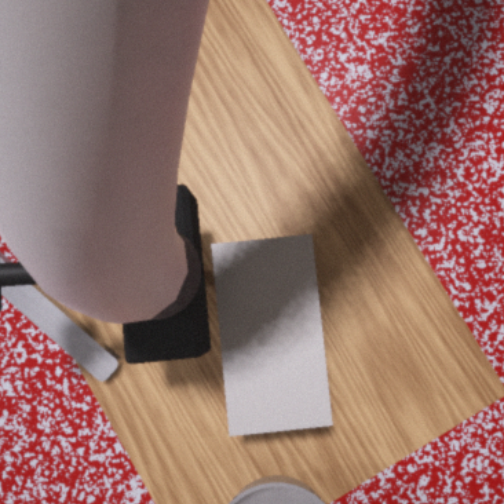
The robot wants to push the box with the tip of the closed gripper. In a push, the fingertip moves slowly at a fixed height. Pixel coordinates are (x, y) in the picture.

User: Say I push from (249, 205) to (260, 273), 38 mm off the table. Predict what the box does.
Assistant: It slides along with almost no turn.
